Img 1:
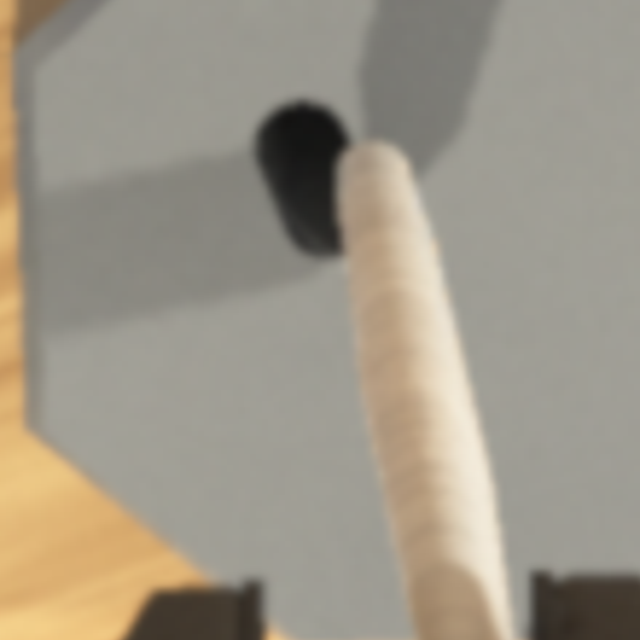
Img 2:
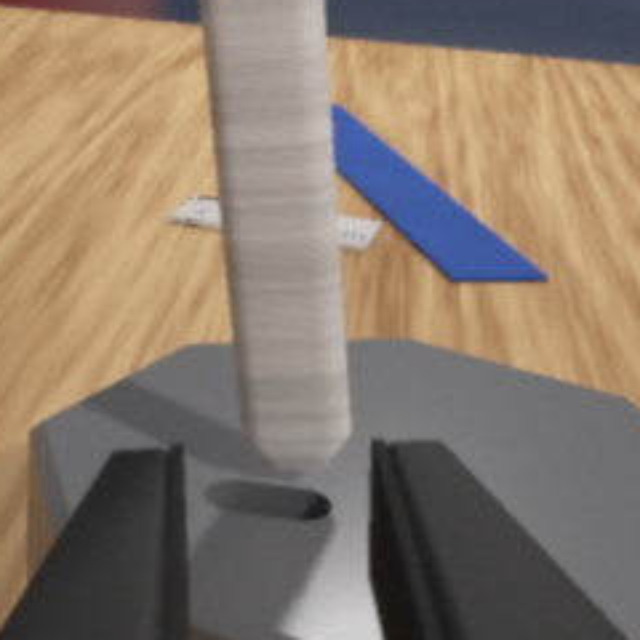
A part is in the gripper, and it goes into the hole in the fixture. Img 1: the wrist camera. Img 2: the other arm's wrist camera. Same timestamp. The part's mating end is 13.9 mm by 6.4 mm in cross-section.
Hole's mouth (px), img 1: [315, 181]
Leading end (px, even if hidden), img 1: [384, 203]
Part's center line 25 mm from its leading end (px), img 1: [400, 292]
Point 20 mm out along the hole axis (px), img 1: [335, 282]
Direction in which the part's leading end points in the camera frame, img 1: [-0.03, -0.44, 0.90]
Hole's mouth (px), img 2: [268, 499]
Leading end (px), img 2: [298, 462]
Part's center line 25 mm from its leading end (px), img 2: [283, 274]
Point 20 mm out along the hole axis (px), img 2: [281, 351]
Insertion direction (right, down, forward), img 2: [-0.07, 0.90, 0.44]
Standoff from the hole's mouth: 3.1 mm
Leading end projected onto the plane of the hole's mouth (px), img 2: [296, 484]
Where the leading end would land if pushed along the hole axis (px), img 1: [380, 188]

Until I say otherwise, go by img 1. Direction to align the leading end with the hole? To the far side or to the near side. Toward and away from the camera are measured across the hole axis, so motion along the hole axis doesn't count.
Near side

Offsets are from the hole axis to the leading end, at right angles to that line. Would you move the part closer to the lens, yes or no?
Yes

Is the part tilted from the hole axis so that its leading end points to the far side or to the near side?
Far side

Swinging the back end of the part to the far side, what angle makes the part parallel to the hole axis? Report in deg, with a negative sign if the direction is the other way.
9

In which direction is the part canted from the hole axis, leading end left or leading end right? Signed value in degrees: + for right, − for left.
1

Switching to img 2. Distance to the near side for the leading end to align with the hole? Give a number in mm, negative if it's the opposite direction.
5.0
